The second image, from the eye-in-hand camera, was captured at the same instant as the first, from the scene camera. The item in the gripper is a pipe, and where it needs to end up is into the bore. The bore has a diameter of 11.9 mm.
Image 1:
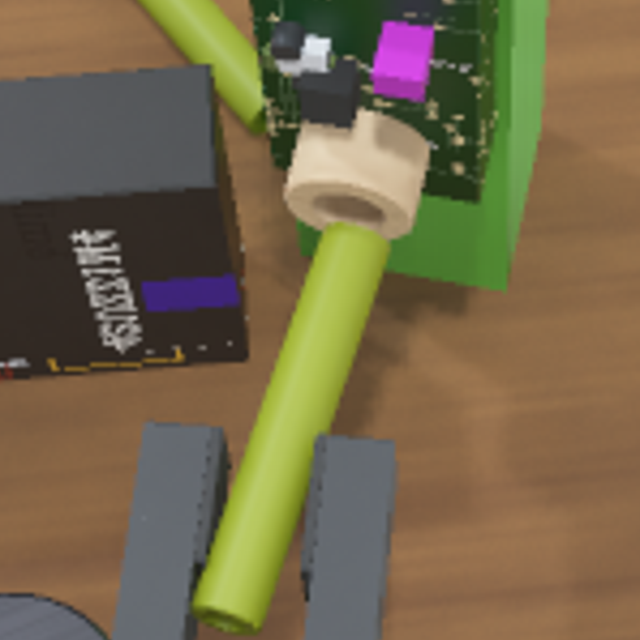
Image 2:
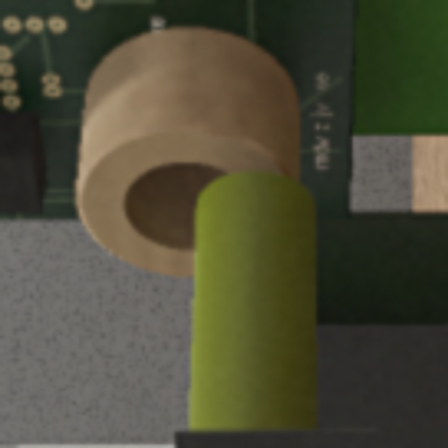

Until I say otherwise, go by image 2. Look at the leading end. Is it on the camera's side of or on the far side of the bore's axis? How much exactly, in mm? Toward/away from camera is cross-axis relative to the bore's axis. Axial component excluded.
camera's side, 1.9 mm
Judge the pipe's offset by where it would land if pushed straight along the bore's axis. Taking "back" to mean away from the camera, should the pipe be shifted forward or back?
back
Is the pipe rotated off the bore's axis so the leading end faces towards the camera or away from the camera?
towards
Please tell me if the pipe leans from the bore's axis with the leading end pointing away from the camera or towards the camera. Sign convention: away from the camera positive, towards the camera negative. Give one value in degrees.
-5
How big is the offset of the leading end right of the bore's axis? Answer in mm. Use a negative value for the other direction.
+6.2
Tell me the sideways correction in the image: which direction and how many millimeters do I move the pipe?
Left, 6.2 mm
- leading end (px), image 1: [357, 240]
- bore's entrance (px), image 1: [348, 211]
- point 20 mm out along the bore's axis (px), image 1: [319, 327]
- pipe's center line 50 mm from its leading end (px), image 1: [256, 530]
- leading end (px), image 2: [256, 208]
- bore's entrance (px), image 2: [188, 207]
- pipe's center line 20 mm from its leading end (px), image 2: [253, 397]
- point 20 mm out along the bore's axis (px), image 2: [180, 382]
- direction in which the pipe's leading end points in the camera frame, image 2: [0.00, -0.86, 0.51]
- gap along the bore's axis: 1.5 mm
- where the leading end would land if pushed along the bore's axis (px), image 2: [256, 196]
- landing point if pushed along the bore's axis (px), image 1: [359, 231]
